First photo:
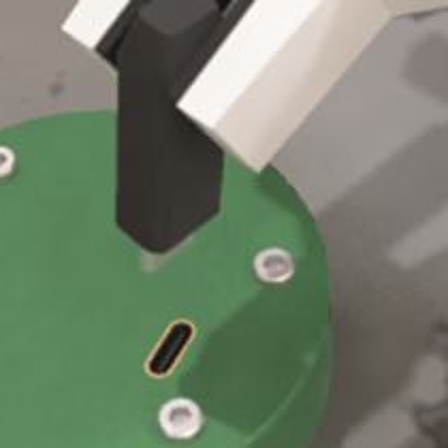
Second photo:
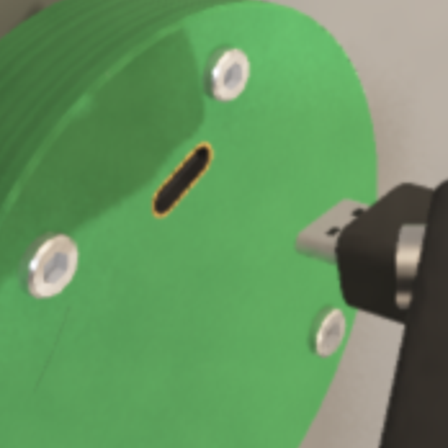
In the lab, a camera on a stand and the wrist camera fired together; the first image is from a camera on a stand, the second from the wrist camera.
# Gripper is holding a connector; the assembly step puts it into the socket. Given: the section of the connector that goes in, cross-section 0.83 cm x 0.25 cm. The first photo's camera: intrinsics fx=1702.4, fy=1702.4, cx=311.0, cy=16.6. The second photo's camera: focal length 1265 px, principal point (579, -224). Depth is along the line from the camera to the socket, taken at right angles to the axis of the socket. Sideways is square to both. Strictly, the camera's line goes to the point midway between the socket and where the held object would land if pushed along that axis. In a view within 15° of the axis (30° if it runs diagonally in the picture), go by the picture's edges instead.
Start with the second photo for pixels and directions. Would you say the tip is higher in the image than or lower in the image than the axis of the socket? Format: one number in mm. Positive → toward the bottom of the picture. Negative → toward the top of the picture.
0.2
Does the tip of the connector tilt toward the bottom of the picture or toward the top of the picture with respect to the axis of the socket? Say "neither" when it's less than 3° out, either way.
neither
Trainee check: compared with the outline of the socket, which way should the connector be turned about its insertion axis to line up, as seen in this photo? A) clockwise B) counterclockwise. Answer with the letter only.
B
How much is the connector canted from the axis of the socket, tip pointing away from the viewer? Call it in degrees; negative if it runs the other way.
6
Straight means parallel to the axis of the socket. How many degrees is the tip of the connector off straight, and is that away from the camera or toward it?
6°, away from the camera
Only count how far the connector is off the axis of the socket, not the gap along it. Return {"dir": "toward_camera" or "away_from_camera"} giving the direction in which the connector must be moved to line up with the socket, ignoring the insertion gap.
{"dir": "away_from_camera"}
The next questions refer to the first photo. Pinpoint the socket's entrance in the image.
(170, 348)
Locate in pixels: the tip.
(166, 252)
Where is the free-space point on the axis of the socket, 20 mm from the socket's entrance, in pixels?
(158, 252)
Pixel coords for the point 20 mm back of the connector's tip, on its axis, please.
(171, 143)
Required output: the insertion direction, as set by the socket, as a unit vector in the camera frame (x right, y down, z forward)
[0.02, 0.72, 0.69]
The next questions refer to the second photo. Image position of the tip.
(322, 225)
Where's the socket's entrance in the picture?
(182, 179)
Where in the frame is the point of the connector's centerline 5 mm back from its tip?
(360, 237)
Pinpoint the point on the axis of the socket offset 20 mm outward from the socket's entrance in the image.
(331, 226)
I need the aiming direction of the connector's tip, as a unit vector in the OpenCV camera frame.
[-0.85, -0.04, 0.52]
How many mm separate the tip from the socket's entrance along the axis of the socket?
19.5 mm
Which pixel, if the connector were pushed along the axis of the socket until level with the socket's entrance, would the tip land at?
(176, 179)
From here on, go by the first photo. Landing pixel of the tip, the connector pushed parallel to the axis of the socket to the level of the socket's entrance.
(177, 346)
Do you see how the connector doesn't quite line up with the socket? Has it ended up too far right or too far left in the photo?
It's ended up too far right.
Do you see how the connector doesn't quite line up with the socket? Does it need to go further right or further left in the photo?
It needs to go further left.
